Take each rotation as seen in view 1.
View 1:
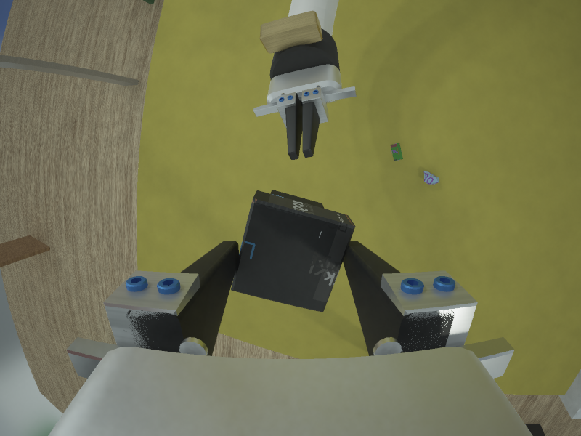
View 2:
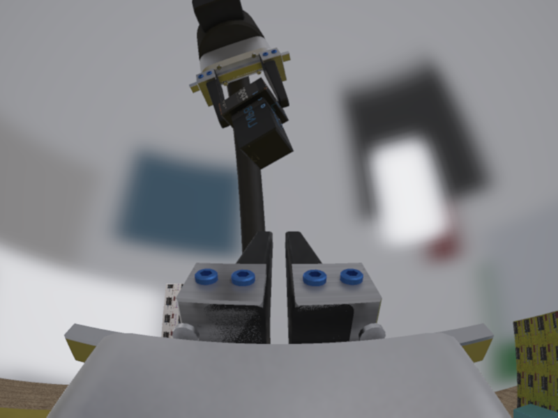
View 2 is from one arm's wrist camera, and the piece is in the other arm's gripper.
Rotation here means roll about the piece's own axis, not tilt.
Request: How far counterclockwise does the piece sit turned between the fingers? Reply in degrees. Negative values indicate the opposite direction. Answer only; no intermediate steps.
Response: -16

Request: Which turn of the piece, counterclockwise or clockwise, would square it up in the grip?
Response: counterclockwise
